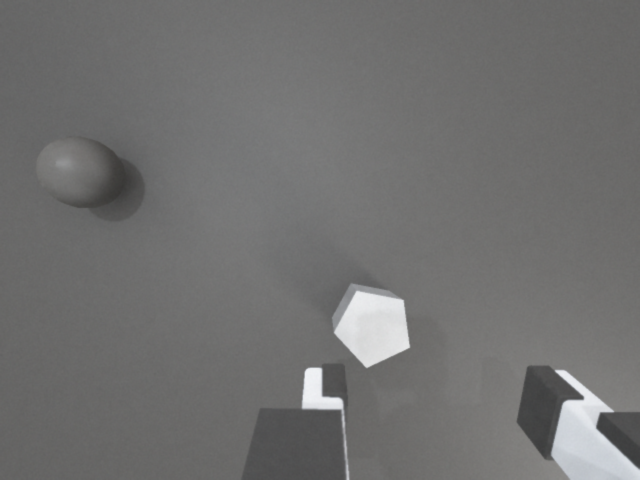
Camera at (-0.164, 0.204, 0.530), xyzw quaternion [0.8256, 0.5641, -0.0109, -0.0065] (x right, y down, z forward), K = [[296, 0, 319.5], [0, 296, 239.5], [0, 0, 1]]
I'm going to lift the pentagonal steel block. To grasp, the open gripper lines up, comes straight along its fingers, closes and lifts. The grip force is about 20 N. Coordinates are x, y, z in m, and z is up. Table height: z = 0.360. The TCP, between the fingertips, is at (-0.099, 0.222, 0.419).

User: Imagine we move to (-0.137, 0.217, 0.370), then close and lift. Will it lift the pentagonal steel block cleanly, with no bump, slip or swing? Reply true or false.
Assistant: true
